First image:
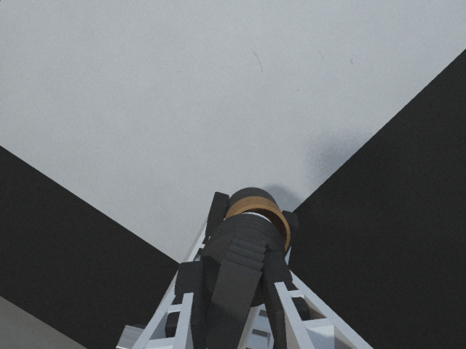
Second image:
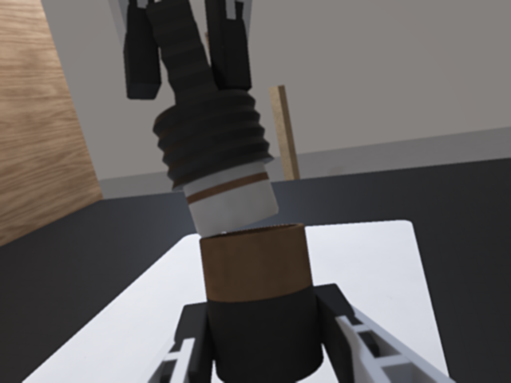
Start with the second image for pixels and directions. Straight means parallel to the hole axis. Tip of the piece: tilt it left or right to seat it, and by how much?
Left by 10°

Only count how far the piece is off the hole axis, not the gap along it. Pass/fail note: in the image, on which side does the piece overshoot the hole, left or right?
Left

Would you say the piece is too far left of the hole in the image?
Yes

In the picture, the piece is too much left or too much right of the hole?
Too much left
